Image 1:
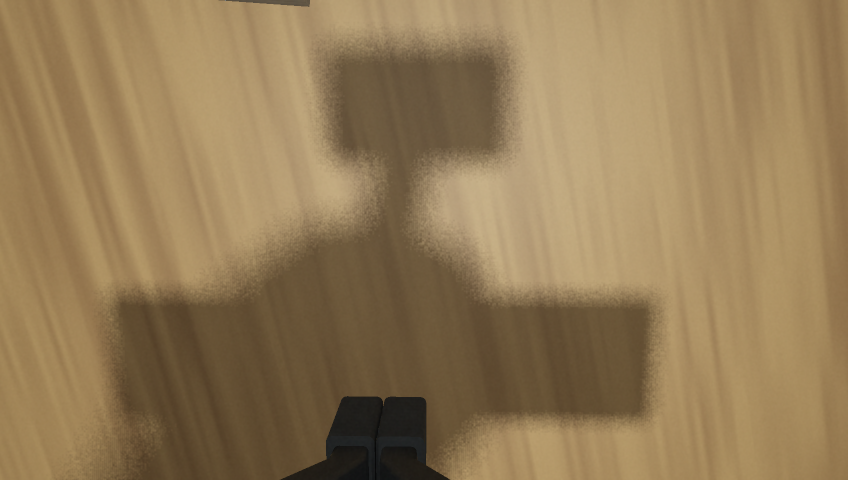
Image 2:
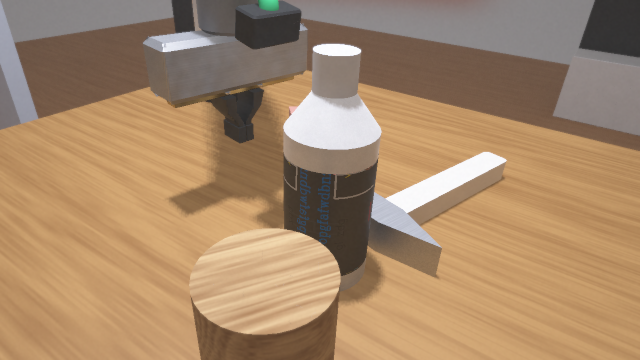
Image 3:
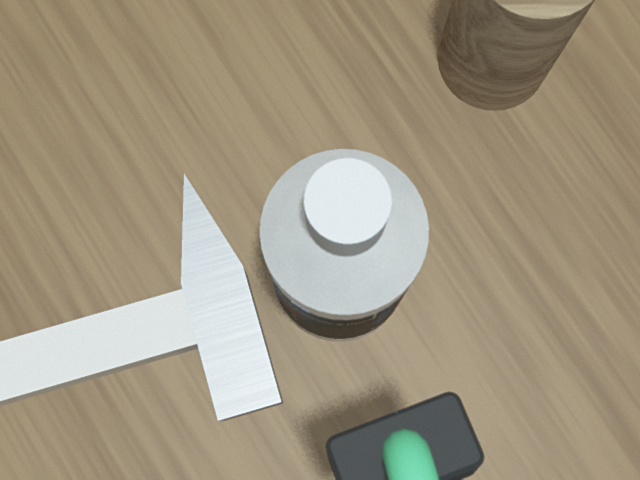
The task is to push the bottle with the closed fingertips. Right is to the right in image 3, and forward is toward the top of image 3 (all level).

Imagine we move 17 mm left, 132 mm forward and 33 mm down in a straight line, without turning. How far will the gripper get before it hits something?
About 57 mm
